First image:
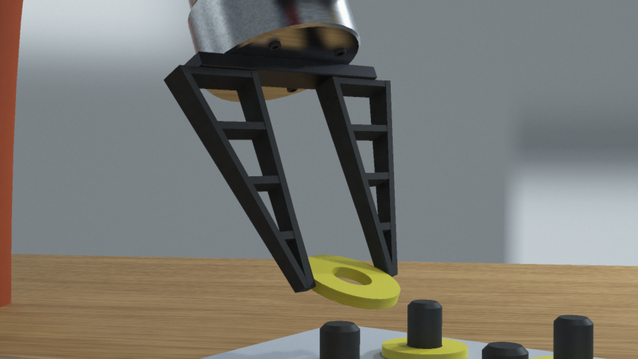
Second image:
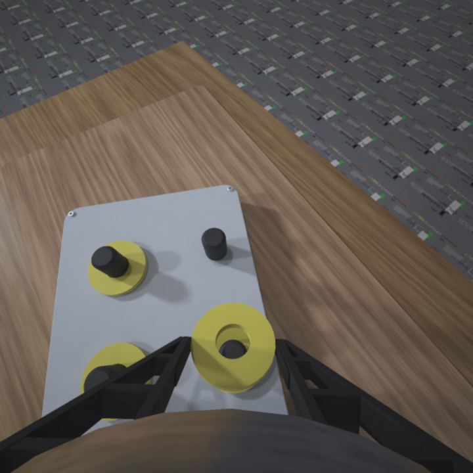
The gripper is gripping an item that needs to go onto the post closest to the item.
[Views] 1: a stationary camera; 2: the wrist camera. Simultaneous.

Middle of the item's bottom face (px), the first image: [348, 286]
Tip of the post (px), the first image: [339, 323]
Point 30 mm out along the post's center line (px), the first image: [340, 244]
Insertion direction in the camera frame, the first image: [0.00, 1.00, 0.02]
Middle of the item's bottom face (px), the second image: [233, 344]
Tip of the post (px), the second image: [232, 355]
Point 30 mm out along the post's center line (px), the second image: [231, 357]
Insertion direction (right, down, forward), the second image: [0.01, 0.42, 0.91]
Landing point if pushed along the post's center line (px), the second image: [233, 344]
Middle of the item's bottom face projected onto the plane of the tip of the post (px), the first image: [348, 325]
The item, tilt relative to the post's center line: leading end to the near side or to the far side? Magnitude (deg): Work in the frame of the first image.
Far side, 13.7 degrees
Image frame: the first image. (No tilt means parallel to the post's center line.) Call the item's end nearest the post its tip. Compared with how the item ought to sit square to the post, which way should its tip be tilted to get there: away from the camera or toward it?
Toward it
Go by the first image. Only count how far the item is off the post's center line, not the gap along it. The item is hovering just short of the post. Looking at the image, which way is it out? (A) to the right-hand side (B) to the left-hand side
A
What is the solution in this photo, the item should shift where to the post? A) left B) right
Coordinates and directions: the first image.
A
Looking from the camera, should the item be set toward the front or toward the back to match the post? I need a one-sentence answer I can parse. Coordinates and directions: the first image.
It should be set toward the back.
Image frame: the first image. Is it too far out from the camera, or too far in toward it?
Too far in toward the camera, 3.8 mm.
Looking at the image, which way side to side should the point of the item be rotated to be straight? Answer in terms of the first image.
Right
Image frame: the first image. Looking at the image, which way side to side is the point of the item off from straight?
Left
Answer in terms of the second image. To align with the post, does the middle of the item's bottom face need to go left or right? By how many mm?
Left, 0.4 mm
